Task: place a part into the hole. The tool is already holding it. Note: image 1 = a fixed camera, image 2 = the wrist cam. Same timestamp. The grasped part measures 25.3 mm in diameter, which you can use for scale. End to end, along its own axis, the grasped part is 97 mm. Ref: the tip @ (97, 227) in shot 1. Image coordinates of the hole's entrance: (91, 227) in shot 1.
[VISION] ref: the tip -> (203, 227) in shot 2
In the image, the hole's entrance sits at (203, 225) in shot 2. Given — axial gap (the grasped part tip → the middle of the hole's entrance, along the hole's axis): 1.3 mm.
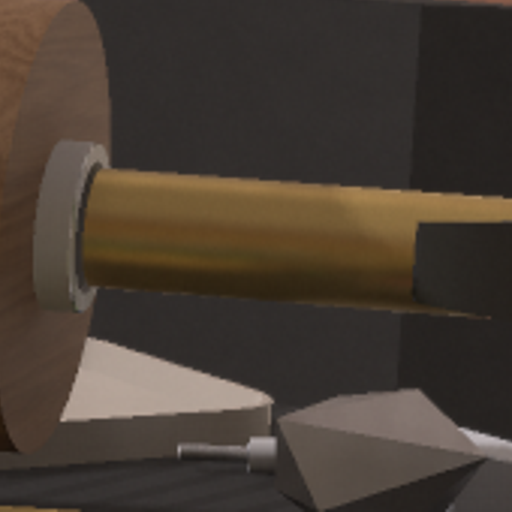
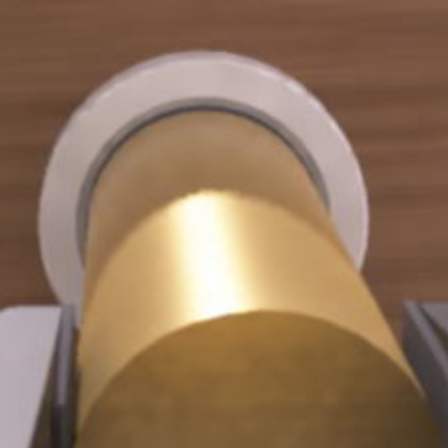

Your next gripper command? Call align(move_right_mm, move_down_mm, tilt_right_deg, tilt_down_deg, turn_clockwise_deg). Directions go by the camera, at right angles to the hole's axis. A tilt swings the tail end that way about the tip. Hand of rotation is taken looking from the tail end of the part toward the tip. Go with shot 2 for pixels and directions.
align(0.0, 0.0, 0, 0, 0)

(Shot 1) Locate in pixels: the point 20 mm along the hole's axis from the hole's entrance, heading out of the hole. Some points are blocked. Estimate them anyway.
(181, 234)

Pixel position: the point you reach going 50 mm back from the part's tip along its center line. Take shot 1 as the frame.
(324, 244)

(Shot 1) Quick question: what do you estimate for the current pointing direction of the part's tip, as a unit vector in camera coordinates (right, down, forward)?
[-0.99, -0.05, 0.11]

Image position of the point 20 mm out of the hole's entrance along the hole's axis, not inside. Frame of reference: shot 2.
(210, 261)

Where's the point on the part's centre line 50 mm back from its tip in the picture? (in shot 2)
(225, 332)

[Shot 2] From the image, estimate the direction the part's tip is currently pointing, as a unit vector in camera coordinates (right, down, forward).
[-0.01, -0.23, 0.97]

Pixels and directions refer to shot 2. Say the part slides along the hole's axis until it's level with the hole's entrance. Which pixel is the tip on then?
(203, 224)

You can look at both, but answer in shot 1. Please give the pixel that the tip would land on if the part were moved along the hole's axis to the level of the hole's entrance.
(91, 227)

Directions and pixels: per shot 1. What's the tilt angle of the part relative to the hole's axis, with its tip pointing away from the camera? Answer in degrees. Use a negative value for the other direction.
0
